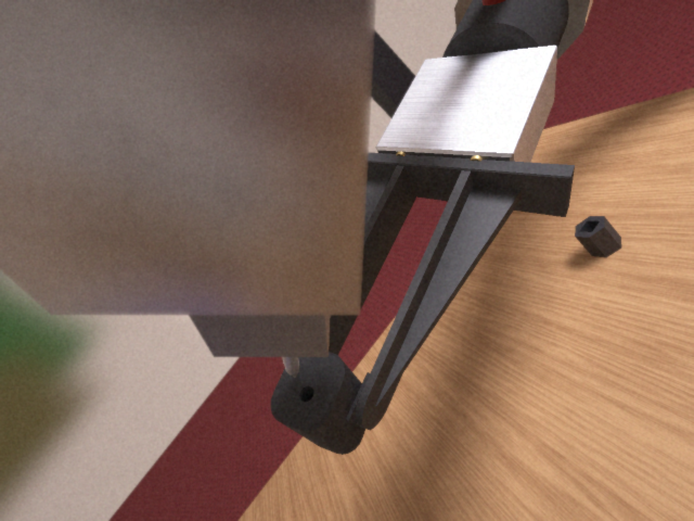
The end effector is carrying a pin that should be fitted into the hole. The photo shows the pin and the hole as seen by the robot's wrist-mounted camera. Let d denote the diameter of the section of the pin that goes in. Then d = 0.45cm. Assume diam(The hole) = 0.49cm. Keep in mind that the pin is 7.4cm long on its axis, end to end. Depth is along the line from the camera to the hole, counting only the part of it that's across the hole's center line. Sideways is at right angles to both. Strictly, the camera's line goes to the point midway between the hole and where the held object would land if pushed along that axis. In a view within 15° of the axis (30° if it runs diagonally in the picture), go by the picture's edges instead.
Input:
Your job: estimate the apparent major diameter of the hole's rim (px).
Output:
17

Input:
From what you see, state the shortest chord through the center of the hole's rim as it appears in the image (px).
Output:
13

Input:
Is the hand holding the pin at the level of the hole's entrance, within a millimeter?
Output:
yes

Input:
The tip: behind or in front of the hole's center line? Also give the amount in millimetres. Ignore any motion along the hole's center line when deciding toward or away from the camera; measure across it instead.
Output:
7.1 mm behind

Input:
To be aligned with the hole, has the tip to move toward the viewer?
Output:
yes

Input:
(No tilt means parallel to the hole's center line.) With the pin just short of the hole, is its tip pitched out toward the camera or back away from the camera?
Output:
Back away from the camera

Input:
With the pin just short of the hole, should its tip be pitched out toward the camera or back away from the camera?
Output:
Out toward the camera

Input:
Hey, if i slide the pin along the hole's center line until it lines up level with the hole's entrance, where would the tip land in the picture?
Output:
(296, 377)

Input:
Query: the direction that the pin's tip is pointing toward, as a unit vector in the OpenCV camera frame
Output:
[0.00, 0.67, 0.74]

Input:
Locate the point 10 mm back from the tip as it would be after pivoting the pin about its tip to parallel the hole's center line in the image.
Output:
(280, 363)

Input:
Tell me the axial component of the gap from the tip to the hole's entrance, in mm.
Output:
0.6

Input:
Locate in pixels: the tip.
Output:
(295, 376)

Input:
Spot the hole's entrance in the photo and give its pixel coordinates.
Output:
(306, 393)

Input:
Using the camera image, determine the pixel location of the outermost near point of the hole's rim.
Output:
(311, 398)

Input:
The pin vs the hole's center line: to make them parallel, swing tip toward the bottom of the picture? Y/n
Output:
no

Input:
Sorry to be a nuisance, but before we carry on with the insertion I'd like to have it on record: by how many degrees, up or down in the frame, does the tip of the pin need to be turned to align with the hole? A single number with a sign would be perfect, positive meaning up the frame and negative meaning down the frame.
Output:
+13°
